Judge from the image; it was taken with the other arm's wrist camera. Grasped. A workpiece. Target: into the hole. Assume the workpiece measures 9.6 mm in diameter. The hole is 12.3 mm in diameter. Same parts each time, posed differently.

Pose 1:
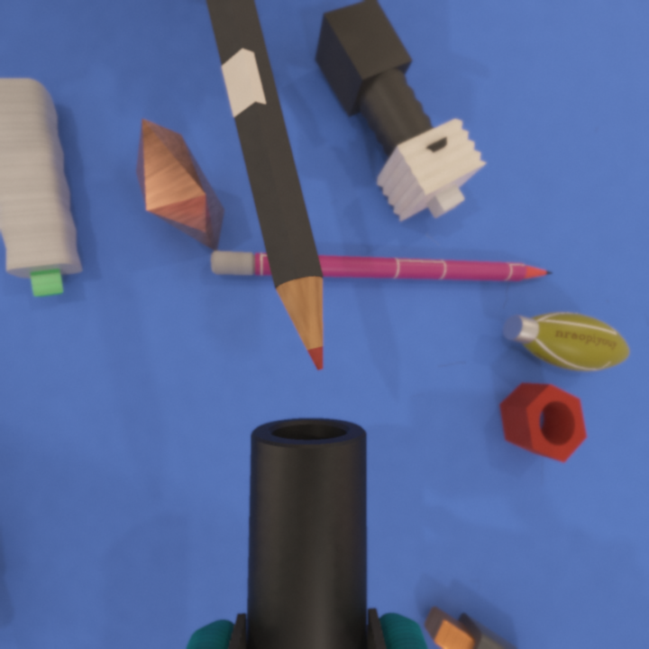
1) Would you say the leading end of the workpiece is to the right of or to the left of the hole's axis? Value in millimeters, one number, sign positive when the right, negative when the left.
2

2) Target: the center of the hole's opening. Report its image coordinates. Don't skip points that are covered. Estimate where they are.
(309, 428)

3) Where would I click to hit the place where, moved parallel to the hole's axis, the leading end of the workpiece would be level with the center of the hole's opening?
(319, 426)

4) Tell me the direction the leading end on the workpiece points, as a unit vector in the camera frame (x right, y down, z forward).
[0.24, 0.97, -0.06]

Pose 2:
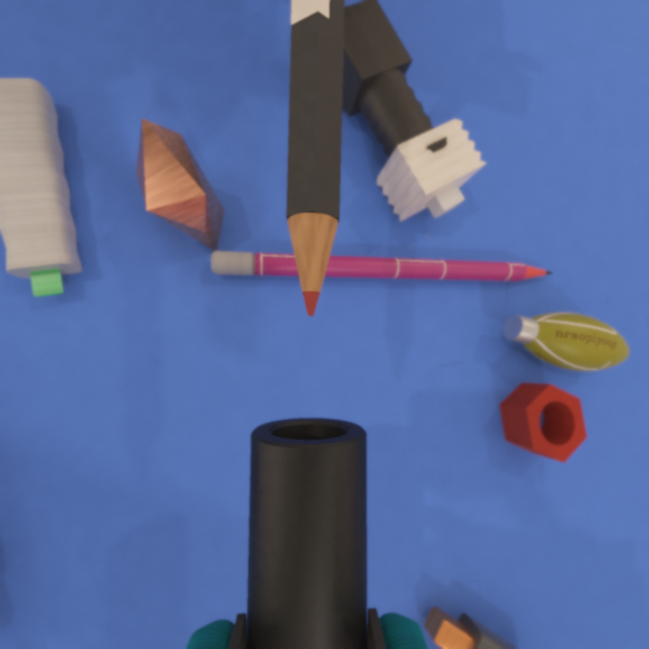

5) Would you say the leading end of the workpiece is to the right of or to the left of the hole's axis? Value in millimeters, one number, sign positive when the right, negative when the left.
0

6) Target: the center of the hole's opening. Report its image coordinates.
(309, 428)

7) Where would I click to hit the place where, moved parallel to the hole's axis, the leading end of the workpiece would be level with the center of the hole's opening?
(309, 431)

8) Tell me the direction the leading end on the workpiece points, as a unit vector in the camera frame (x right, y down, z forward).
[-0.02, 1.00, -0.02]

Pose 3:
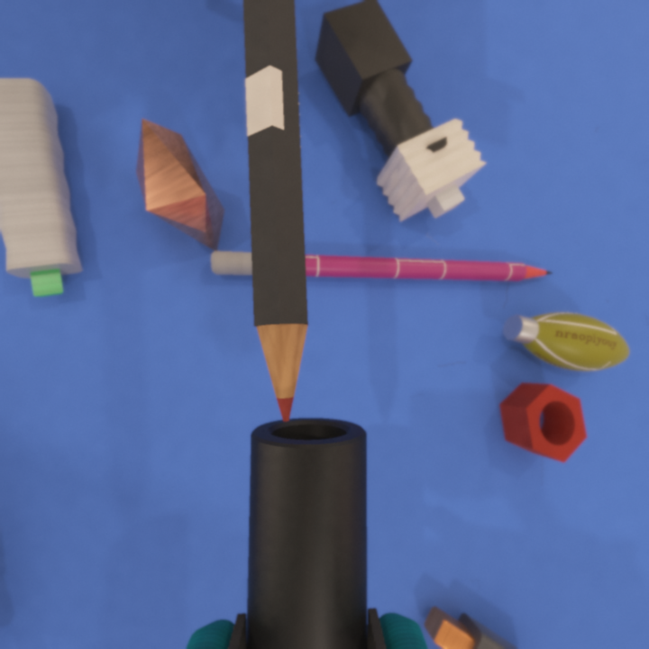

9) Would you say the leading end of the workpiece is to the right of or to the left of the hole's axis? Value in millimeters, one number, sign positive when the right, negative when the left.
-4

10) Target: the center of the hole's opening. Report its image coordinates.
(309, 428)

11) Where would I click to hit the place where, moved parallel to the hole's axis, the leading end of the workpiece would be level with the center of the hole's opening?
(285, 430)

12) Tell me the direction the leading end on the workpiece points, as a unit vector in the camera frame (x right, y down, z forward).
[0.04, 1.00, -0.04]

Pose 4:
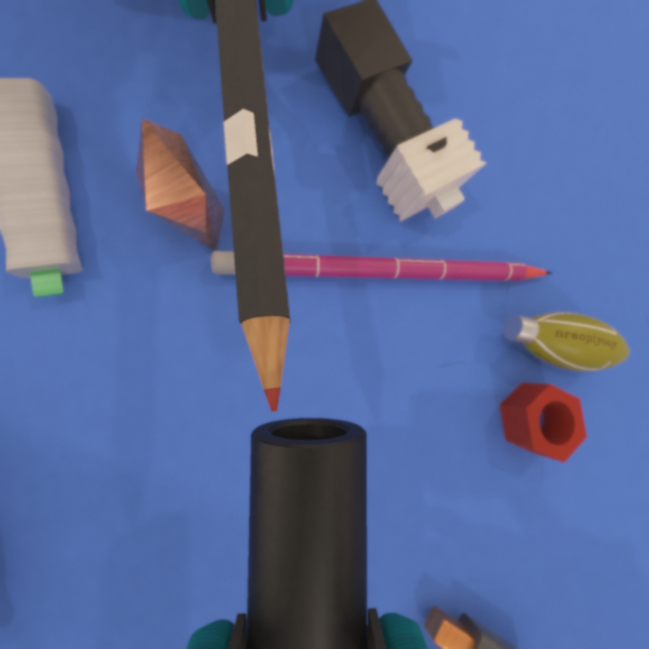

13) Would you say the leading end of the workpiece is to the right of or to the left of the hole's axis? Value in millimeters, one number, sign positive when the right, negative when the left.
-6

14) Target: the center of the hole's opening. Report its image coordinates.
(309, 428)

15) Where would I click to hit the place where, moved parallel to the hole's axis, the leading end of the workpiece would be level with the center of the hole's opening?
(274, 428)

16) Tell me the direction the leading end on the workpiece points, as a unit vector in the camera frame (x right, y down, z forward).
[0.13, 0.97, -0.19]

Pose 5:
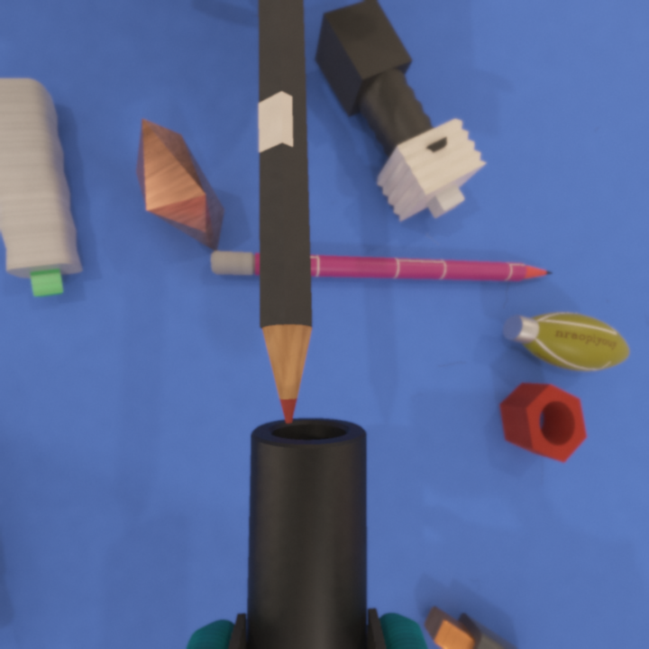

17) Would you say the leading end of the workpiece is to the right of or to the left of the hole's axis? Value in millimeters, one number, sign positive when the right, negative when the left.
-3

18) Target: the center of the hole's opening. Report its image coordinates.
(309, 428)

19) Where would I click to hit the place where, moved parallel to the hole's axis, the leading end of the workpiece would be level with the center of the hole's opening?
(288, 430)

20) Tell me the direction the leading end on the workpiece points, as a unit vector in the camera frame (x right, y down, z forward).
[0.03, 0.99, -0.13]

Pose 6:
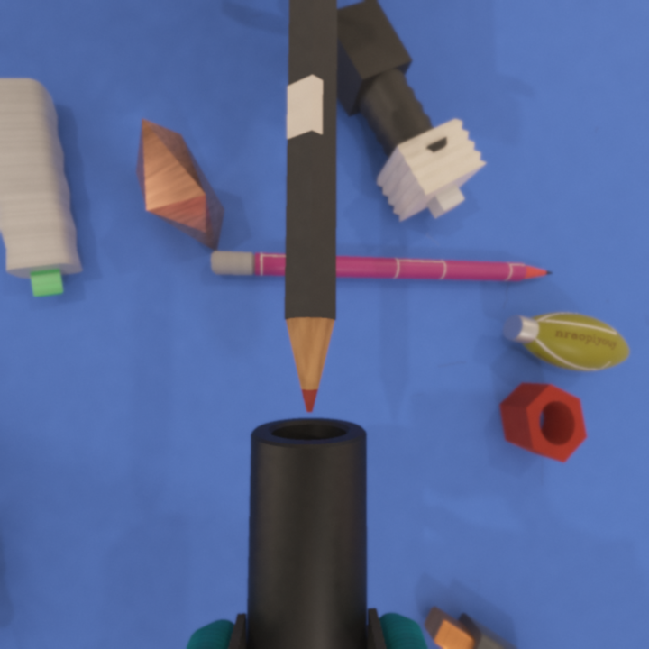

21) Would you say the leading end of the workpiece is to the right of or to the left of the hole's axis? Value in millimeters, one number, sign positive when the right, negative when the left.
0

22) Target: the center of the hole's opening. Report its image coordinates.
(309, 428)

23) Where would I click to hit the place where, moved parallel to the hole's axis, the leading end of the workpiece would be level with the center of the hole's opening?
(309, 428)

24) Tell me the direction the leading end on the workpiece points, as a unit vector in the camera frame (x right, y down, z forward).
[0.00, 1.00, -0.07]
